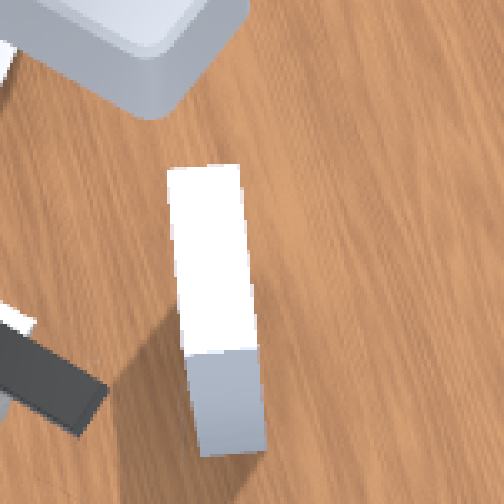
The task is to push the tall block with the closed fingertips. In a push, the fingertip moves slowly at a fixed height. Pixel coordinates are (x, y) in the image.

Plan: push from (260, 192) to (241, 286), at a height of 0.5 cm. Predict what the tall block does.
It slides along with almost no turn.

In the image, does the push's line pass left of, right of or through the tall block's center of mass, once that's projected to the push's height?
Through it

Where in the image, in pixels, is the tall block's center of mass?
(218, 316)

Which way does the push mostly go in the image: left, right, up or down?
down
